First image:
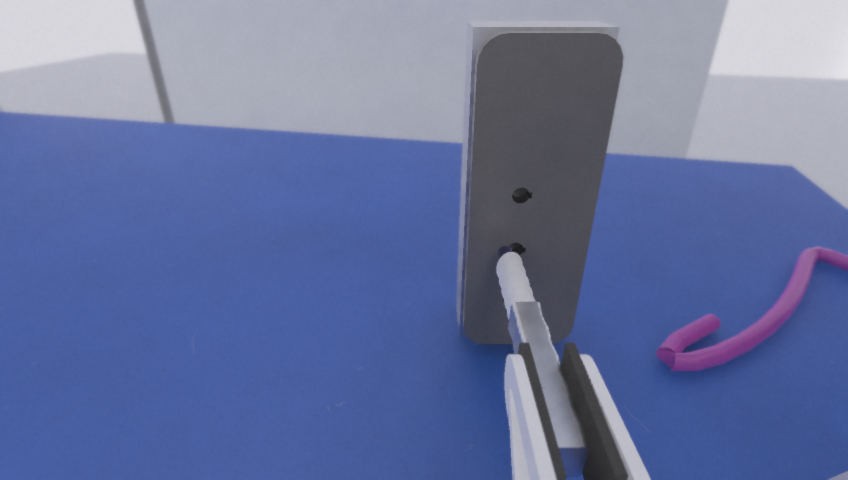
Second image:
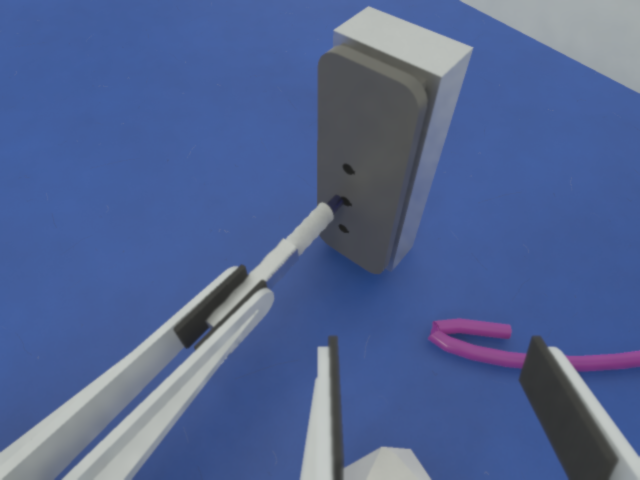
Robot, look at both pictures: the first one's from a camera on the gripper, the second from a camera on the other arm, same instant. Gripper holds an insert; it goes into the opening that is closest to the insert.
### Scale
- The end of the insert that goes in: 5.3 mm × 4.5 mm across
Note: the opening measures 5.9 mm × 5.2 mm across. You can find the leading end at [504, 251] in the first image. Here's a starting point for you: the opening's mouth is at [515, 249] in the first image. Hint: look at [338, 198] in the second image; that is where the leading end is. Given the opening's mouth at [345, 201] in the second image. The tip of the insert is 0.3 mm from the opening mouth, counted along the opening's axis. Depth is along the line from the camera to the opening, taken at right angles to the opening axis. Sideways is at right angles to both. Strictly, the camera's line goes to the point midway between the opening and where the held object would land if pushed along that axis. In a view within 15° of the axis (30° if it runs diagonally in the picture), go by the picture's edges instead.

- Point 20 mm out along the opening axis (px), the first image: [527, 285]
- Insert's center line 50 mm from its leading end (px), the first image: [540, 372]
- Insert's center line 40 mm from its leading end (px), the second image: [275, 265]
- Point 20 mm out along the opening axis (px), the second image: [314, 231]
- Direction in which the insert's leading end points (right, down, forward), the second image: [0.61, -0.67, 0.42]
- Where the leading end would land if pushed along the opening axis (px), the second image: [338, 198]
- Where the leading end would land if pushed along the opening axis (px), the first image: [504, 251]

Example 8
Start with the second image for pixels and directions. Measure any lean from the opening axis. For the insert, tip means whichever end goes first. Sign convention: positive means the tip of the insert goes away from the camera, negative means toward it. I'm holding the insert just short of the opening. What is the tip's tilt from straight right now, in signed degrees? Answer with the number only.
-2

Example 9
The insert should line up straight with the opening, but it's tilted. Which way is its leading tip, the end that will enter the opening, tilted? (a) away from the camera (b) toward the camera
b

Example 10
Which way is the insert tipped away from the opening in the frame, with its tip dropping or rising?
rising

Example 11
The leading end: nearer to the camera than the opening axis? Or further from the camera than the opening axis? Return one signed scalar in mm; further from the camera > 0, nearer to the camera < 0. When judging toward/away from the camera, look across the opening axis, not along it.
1.9

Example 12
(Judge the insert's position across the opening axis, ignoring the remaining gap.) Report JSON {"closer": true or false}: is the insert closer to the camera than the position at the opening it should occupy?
{"closer": false}

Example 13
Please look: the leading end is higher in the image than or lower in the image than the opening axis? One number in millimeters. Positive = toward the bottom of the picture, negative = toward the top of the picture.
-2.7

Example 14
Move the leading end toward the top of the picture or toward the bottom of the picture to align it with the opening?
Down

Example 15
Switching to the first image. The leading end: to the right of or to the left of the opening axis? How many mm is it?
Left, 3.3 mm

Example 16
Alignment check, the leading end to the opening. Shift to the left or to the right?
Right
